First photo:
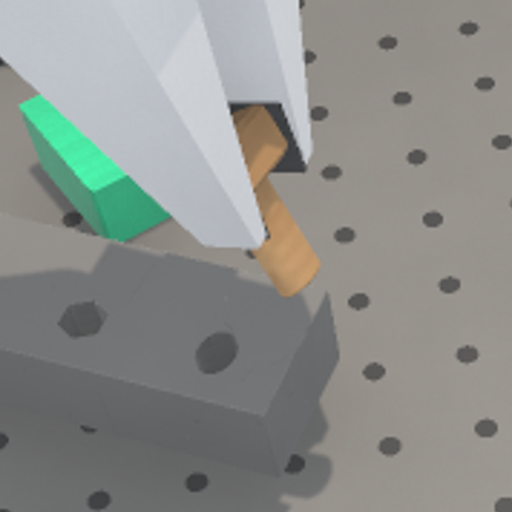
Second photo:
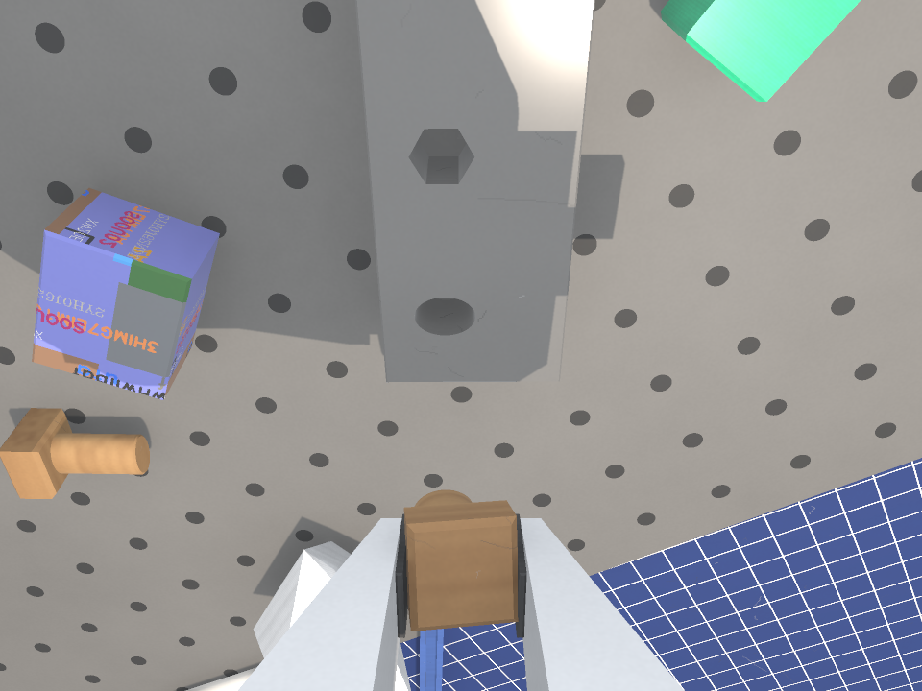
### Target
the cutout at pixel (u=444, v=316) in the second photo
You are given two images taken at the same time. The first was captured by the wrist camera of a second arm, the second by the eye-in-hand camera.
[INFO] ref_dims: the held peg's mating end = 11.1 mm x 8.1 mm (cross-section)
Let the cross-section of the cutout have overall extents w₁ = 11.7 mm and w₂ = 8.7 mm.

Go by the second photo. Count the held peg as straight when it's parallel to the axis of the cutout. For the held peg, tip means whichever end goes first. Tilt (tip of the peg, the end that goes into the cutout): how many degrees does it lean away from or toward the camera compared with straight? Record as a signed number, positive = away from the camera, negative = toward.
31°
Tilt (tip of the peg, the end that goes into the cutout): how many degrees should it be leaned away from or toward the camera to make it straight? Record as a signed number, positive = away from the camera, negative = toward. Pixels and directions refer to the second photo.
-31°
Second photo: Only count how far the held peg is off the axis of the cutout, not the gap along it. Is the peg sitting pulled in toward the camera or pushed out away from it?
Pushed out away from the camera, 24.1 mm.
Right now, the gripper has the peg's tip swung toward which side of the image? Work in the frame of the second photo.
Left
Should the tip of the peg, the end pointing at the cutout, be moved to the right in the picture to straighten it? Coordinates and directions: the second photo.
Yes
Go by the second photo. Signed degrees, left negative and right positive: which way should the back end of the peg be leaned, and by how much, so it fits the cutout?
-6°
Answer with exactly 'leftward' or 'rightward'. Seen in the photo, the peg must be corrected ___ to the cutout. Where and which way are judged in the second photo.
leftward
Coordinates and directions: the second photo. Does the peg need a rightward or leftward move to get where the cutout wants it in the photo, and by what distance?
Leftward, 0.8 mm
